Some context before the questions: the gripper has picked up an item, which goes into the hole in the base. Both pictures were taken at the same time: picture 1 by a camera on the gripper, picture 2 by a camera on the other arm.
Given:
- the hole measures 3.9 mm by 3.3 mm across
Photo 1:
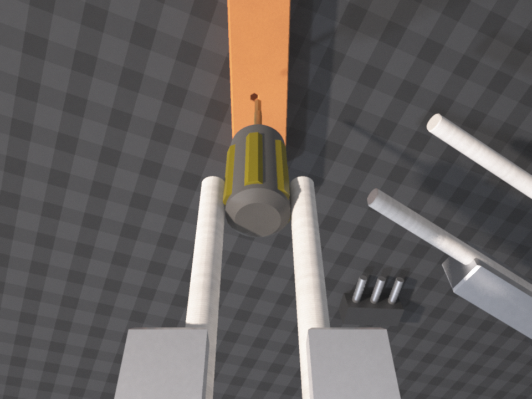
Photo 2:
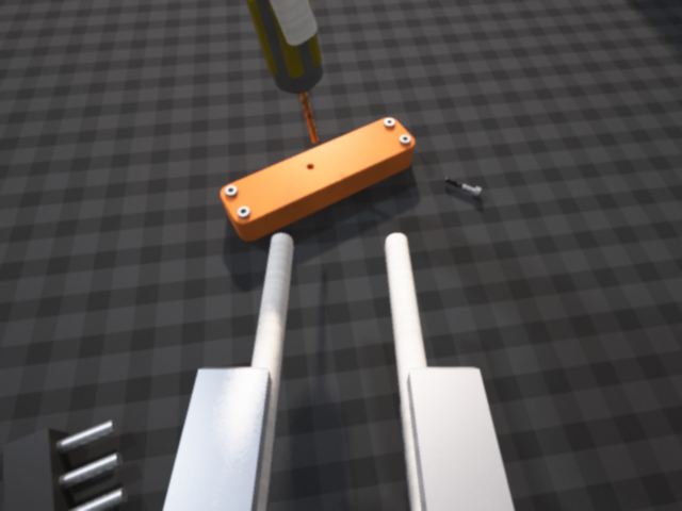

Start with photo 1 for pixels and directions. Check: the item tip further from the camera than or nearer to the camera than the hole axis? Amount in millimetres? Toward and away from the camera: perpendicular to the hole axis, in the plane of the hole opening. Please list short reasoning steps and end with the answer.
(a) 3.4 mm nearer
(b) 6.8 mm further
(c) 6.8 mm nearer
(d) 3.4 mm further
Photo 1: tip at (257, 102), hole at (254, 97)
Photo 2: tip at (315, 141), hole at (310, 166)
Let g be the gap along the axis, d the offset away from photo 1's camera, and s the offset to the right in photo 1
s ≈ 1.0 mm
In photo 1 it looks 2.2 mm out along the axis: 0.35 g + 0.94 d - 0.01 s = 2.2
In photo 2 it looks 11.3 mm out along the axis: 0.67 g - 0.45 d - 0.59 s = 11.3
Solving: g = 15.5 mm, d = -3.4 mm
Final answer: a
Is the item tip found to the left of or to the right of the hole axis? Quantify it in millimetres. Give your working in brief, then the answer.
Tip at (257, 102), hole at (254, 97)
Gap along the axis ≈ 15.5 mm
Pushed straight in, it lands at (255, 89)
Its miss has a component of 2.2 px to the right
Scale that way ≈ 2.24 px/mm
Offset = 2.2 / 2.24 = 1.0 mm
Final answer: Right, 1.0 mm
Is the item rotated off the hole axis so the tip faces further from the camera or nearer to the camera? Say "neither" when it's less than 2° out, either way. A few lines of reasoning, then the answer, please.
If it were straight, the item would be seen about 21° from end-on
It's seen about 27° from end-on
Its back end leans 27 - 21 = 6° further from the camera, so its tip points nearer to the camera
Final answer: Nearer
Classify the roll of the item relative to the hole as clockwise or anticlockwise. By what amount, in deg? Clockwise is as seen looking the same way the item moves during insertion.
Unclear from this view: probably between 10° clockwise and 24° anticlockwise. I'd look again from closer, or from another side.
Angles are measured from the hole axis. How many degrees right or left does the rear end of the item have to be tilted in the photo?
6° right.
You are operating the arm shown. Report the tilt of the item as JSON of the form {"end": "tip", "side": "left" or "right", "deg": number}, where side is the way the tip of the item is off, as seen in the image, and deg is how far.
{"end": "tip", "side": "right", "deg": 6}
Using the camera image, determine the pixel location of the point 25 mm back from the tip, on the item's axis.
(257, 133)
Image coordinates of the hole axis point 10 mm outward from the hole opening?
(256, 105)
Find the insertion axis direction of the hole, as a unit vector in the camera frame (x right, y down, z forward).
[-0.09, -0.53, 0.84]
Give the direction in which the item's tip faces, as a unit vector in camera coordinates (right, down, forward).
[0.00, -0.63, 0.77]
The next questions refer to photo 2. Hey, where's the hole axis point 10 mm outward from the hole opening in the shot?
(309, 152)
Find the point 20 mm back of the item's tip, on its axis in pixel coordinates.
(306, 106)
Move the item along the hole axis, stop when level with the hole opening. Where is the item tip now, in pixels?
(316, 164)
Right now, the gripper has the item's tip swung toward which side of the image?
Right
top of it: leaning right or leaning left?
left
